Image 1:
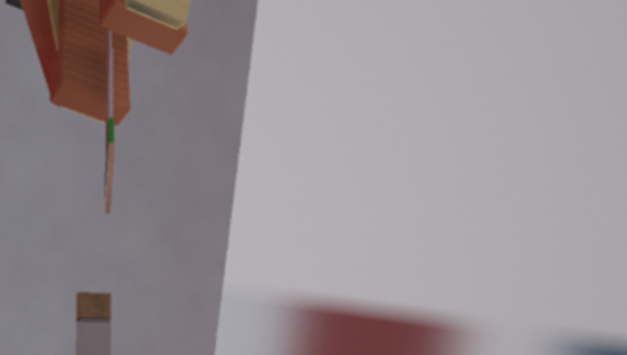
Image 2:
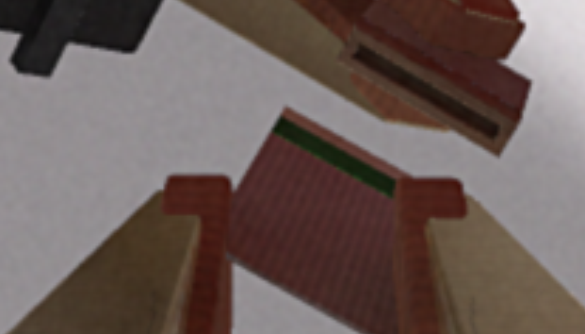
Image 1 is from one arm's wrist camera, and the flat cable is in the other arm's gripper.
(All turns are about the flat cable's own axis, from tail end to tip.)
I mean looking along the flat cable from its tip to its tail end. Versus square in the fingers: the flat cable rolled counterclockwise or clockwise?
Counterclockwise

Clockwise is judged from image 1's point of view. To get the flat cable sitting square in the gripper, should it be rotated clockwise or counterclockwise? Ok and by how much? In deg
26.9° clockwise
